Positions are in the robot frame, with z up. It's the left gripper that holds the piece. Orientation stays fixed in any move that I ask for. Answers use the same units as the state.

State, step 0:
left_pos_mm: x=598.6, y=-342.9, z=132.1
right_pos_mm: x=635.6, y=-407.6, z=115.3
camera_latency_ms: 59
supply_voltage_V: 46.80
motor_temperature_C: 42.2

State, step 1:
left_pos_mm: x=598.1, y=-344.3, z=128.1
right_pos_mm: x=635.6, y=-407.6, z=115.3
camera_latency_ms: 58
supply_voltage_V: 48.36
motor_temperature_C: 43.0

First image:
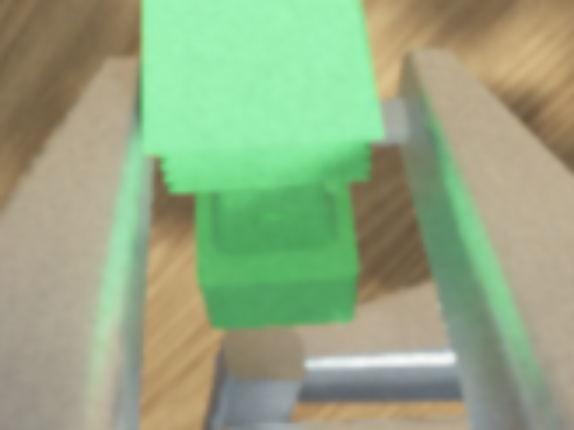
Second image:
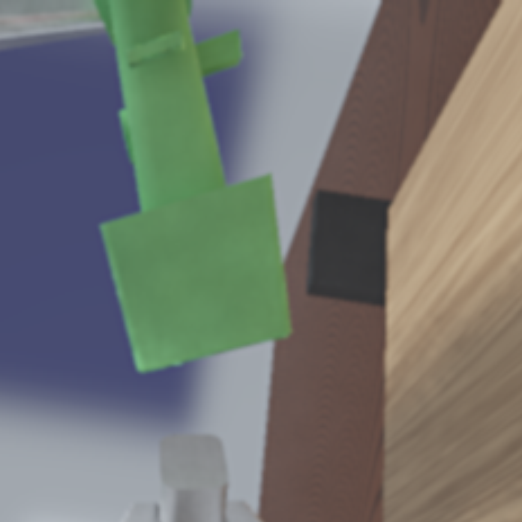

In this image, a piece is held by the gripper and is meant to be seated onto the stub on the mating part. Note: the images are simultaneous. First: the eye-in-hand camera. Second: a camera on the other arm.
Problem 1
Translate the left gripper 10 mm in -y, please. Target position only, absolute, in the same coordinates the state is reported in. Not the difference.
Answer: x=598.1, y=-354.3, z=128.1

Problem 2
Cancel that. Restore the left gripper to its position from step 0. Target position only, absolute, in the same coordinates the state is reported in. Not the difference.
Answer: x=598.6, y=-342.9, z=132.1
